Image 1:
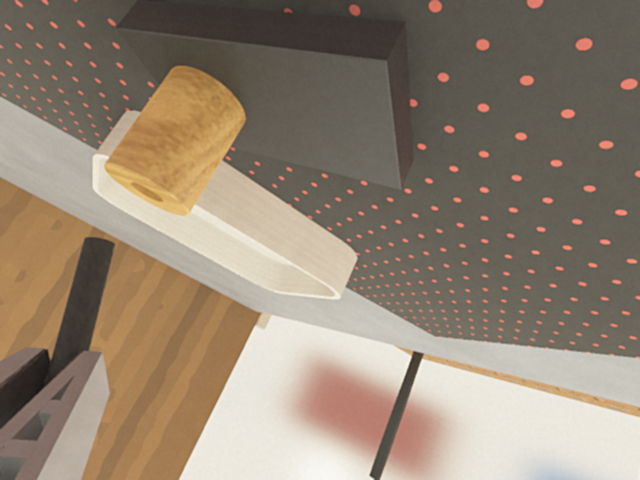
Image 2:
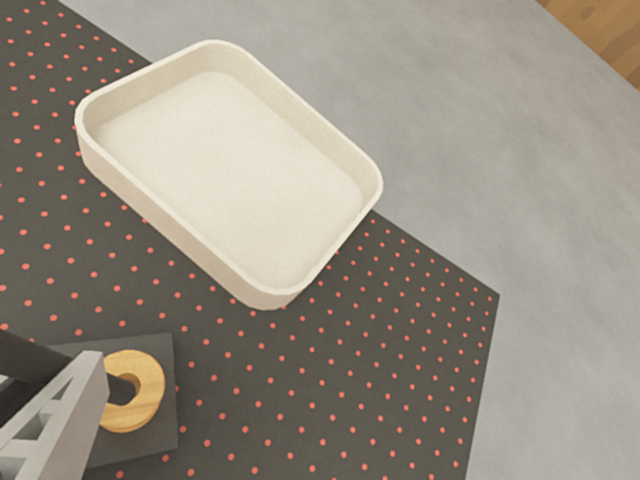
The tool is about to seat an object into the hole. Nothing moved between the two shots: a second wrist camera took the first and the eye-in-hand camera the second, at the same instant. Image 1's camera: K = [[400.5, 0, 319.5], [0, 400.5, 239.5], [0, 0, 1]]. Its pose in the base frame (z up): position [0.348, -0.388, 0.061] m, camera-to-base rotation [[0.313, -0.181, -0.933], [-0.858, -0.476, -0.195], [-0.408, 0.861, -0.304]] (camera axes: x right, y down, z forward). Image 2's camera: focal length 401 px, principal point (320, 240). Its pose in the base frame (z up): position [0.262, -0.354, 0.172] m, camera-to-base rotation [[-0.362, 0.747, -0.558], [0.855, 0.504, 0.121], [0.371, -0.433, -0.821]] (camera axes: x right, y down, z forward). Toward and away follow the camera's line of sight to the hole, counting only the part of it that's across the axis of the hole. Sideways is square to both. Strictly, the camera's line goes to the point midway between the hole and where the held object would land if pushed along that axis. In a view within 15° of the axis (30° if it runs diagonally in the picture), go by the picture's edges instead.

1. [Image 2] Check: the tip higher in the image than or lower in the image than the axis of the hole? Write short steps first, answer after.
Tip at (123, 393), hole at (125, 387)
Gap along the axis ≈ 15.0 mm
Pushed straight in, it lands at (125, 399)
Its miss has a component of 12.3 px down in the image
Scale that way ≈ 3.82 px/mm
Offset = 12.3 / 3.82 = 3.2 mm
So: lower
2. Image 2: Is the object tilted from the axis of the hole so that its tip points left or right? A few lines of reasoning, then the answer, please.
Tip at (123, 393)
30 mm back along its center line: (57, 371)
If it were straight, that would be at (118, 374)
The difference has a component of 63.2 px left
At about 5.94 px/mm, that's 63.2 / 5.94 = 10.6 mm
Its back end leans asin(10.6 / 30) = 21° that way, so its tip points right
So: right
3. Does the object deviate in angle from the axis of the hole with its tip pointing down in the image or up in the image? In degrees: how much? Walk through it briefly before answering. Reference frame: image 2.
Tip at (123, 393)
30 mm back along its center line: (57, 371)
If it were straight, that would be at (118, 374)
The difference has a component of 1.8 px up in the image
At about 5.69 px/mm, that's 1.8 / 5.69 = 0.3 mm
Its back end leans asin(0.3 / 30) = 1° that way, so its tip points down in the image
So: down, 1°
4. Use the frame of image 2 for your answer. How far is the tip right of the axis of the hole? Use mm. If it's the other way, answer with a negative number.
+0.7
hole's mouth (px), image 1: (147, 192)
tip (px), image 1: (100, 241)
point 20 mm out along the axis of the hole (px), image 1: (97, 267)
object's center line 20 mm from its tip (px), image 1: (75, 336)
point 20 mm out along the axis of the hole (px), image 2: (122, 376)
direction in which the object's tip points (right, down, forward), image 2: [-0.02, 0.48, 0.88]
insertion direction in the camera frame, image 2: [-0.37, 0.43, 0.82]
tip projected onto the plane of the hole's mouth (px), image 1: (138, 184)
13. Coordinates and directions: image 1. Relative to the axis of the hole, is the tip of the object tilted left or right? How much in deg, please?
left, 17°
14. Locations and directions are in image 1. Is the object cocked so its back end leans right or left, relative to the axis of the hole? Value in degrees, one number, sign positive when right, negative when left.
+17
